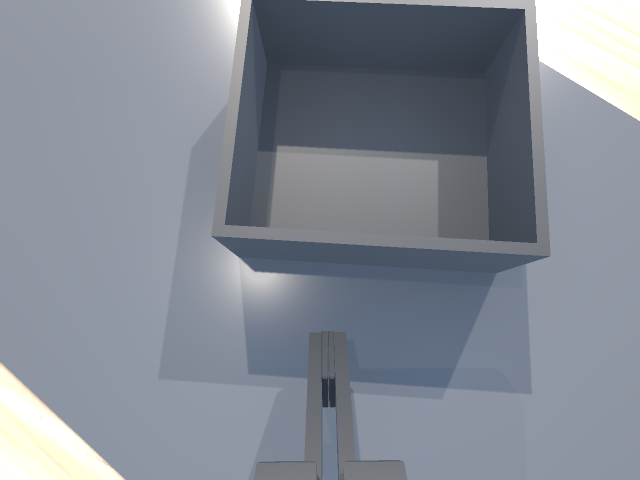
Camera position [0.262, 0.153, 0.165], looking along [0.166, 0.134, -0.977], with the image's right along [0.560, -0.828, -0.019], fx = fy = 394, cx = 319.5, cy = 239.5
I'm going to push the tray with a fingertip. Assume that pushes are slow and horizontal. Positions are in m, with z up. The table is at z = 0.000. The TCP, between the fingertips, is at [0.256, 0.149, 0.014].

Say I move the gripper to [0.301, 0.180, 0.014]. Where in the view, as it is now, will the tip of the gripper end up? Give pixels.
[327, 204]

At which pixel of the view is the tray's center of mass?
[374, 144]

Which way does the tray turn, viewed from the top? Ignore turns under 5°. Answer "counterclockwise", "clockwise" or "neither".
clockwise

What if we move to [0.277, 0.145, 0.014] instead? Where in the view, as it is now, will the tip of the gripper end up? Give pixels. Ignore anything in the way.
[366, 303]

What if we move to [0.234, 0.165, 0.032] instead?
[250, 376]

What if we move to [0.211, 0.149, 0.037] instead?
[244, 477]
